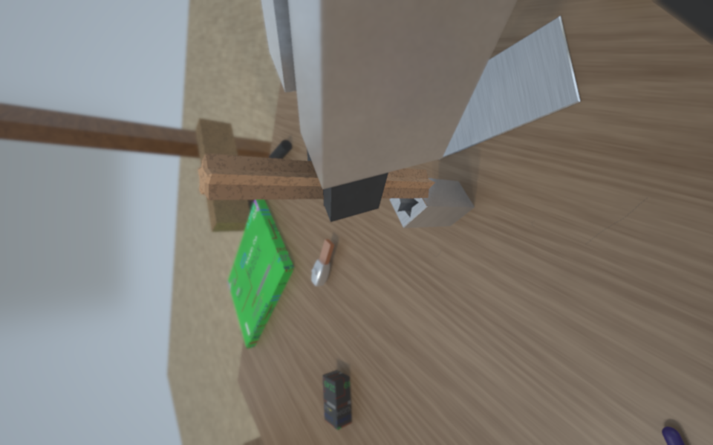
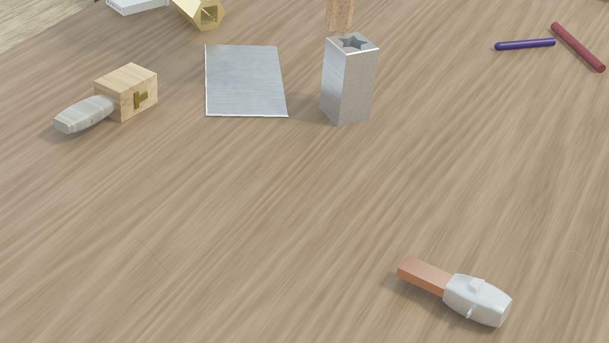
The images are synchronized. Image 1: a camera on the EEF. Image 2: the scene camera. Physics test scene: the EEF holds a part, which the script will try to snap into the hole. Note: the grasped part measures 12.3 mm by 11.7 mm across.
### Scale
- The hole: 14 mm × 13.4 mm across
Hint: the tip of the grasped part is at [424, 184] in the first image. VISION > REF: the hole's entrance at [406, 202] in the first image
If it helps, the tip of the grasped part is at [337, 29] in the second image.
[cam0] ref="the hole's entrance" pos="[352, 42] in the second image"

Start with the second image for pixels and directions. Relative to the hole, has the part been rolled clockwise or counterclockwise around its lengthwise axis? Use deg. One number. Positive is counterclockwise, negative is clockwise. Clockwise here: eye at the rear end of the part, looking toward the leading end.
+5
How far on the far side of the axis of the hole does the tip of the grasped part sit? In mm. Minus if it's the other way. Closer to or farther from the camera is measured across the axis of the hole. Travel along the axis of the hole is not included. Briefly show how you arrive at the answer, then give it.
The second image: leading end at [337, 29], hole at [352, 42]
The first image: leading end at [424, 184], hole at [406, 202]
Let g be the gap along the axis, d the offset away from the second image's camera, and s the offset to the right in the second image
s ≈ -7.4 mm
In the second image it looks 5.1 mm out along the axis: 0.9 g + 0.44 d = 5.1
In the first image it looks -7.4 mm out along the axis: 0.69 g - 0.73 d - 0.05 s = -7.4
Solving: g = 0.3 mm, d = 10.9 mm
Final answer: +10.9
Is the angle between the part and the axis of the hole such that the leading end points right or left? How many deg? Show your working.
Leading end at [337, 29]
10 mm back along its center line: [340, 8]
If it were straight, that would be at [339, 8]
The difference has a component of 0.8 px right
At about 2.25 px/mm, that's 0.8 / 2.25 = 0.4 mm
Its rear end leans asin(0.4 / 10) = 2° that way, so its leading end points left
Final answer: left, 2 degrees
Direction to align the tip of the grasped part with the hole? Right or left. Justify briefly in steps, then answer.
Leading end at [337, 29], hole at [352, 42]
Gap along the axis ≈ 0.3 mm
Pushed straight in, it lands at [337, 30]
Its miss has a component of 16.6 px left
Scale that way ≈ 2.25 px/mm
Offset = 16.6 / 2.25 = 7.4 mm
Final answer: right
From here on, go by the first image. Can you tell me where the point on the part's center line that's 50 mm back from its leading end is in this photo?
[329, 181]
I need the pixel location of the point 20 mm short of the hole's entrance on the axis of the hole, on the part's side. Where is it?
[374, 201]
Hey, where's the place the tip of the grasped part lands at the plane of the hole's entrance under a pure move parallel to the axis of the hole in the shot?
[425, 184]
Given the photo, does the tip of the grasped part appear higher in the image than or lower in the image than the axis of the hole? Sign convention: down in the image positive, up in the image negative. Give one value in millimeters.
-8.5
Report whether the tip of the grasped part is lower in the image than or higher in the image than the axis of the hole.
higher
